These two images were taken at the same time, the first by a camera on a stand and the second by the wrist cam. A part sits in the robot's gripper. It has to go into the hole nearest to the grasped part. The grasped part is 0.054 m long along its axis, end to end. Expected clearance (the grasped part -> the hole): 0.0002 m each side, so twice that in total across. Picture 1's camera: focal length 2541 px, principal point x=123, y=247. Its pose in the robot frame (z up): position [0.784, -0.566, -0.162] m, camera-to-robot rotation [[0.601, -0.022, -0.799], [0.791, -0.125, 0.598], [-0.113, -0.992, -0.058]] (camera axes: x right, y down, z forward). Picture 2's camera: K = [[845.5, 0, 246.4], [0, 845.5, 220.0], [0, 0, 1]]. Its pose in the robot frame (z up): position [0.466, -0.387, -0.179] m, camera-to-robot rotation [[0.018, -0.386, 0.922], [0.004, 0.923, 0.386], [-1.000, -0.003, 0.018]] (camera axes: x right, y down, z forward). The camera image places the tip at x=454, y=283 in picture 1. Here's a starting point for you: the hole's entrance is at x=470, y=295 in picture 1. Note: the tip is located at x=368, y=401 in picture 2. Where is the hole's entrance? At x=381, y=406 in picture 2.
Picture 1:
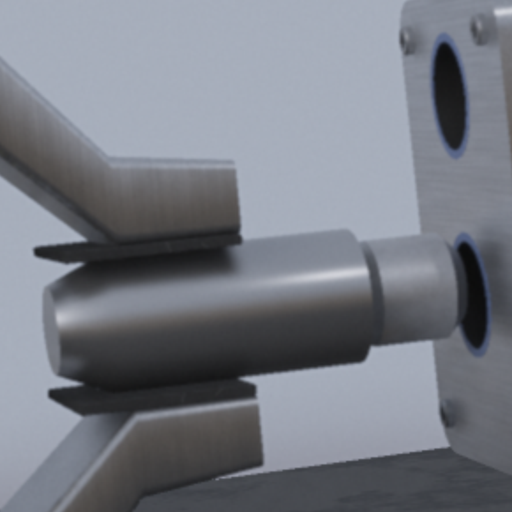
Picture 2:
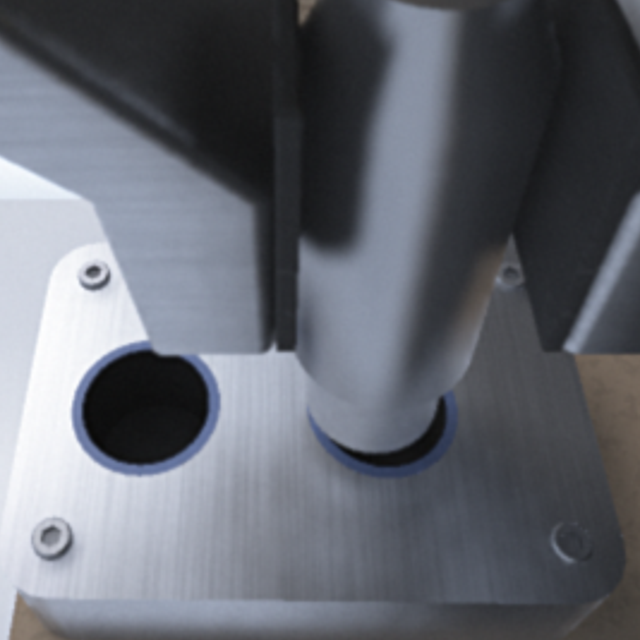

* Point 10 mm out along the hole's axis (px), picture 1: x=397, y=304
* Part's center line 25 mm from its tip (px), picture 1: x=270, y=305
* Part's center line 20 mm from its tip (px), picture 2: x=386, y=290
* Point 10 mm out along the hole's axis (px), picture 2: x=392, y=360
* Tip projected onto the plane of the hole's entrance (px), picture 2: x=366, y=409
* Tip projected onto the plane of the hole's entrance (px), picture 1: x=468, y=282

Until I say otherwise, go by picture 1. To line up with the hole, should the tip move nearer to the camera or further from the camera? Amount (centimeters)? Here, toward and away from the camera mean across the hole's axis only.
0.0 cm

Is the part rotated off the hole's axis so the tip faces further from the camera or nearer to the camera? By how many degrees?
2° further

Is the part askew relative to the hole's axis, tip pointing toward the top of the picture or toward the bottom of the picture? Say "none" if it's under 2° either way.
none

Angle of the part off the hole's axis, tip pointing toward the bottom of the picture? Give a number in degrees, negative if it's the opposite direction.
1
